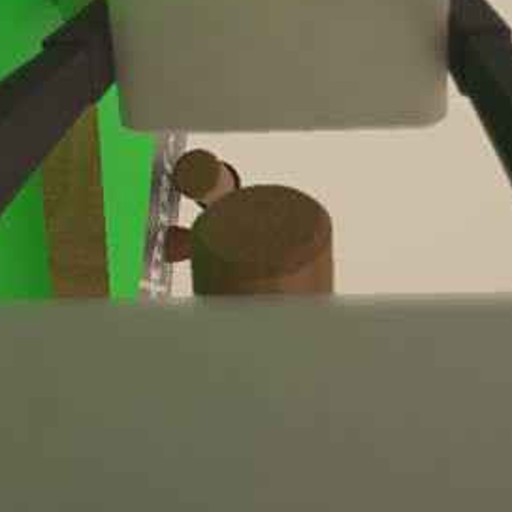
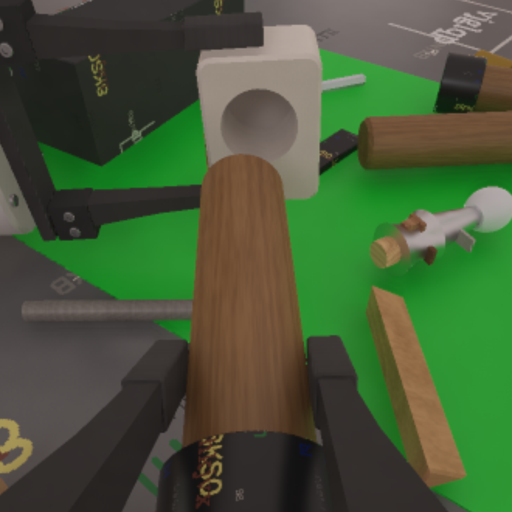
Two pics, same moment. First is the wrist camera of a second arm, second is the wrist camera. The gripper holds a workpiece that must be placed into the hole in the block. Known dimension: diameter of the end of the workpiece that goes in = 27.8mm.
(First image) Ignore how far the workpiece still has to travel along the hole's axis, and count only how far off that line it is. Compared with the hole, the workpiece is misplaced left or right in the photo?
Left

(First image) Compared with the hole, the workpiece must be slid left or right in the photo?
Right

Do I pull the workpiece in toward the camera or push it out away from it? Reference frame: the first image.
Push it out away from the camera, 5 mm.

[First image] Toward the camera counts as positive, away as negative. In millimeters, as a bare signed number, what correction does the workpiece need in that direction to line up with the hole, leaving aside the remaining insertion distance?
-5

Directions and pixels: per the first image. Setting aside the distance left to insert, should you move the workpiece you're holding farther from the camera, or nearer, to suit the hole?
Farther

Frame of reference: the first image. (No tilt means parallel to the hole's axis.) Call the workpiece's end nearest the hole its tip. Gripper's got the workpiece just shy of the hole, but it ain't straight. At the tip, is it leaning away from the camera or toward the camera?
Toward

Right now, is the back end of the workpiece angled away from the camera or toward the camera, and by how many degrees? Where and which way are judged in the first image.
Away from the camera, 3 degrees
